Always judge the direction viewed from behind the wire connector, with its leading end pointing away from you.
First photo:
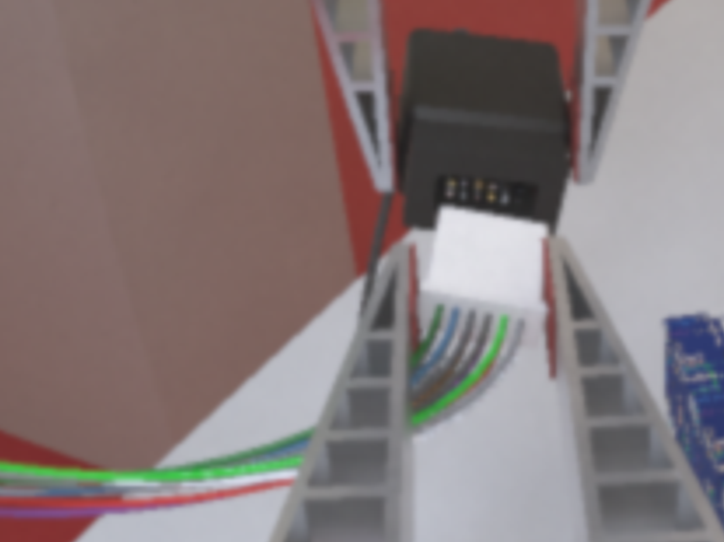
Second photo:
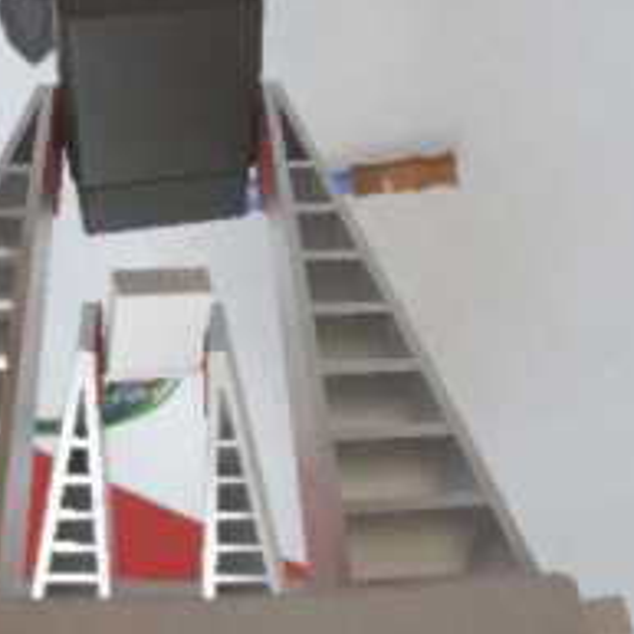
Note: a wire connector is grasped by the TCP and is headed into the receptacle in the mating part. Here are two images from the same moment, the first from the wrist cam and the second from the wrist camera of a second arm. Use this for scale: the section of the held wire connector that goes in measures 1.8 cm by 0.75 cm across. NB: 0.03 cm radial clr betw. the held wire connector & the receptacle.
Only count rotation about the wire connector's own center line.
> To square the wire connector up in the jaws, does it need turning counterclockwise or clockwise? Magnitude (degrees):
Counterclockwise, 11 deg

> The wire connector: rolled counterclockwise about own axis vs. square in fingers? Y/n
No
